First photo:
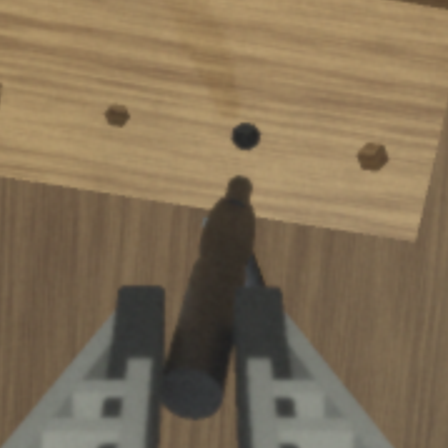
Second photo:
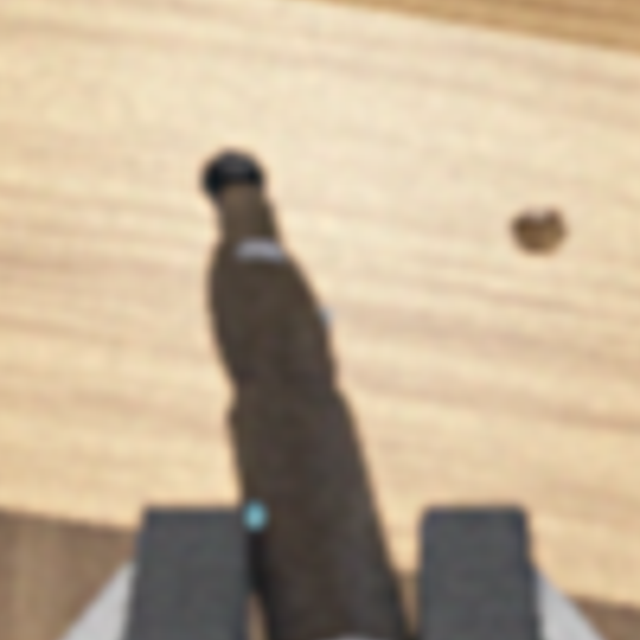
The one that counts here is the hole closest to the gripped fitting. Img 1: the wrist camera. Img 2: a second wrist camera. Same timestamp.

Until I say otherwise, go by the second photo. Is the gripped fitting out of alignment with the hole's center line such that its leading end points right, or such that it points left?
left
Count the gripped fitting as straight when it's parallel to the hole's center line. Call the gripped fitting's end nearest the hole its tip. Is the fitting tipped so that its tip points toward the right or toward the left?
Its tip points toward the left.
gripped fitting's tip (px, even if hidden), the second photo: (243, 206)
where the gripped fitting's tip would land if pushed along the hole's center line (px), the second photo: (249, 137)
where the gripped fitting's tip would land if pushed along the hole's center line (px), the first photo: (238, 154)
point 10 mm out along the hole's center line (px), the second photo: (227, 243)
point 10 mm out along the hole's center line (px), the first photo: (248, 161)
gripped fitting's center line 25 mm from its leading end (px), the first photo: (222, 261)
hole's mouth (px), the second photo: (233, 181)
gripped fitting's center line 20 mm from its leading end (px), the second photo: (275, 349)
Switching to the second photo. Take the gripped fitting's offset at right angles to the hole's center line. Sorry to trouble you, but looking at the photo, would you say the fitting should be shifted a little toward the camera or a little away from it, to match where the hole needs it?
away
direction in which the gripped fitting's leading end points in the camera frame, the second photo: [-0.14, -0.26, 0.95]
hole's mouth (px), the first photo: (245, 136)
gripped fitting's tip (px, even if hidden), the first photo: (240, 184)
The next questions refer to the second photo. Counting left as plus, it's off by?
-1 mm
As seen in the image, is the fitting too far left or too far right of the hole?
Too far right
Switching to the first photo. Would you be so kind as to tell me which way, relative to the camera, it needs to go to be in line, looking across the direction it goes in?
Toward the camera
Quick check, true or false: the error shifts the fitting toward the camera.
False
